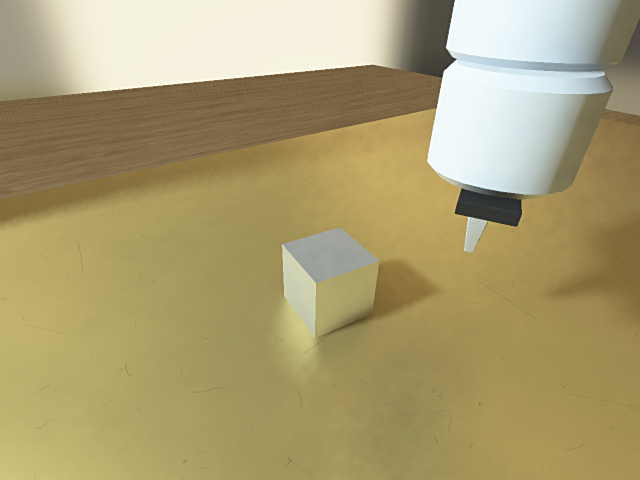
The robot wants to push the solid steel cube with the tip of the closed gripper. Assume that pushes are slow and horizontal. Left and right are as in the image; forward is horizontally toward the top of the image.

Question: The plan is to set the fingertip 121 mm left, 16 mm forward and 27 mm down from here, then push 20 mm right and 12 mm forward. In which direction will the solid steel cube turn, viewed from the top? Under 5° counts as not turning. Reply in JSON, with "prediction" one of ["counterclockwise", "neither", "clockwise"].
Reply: {"prediction": "clockwise"}
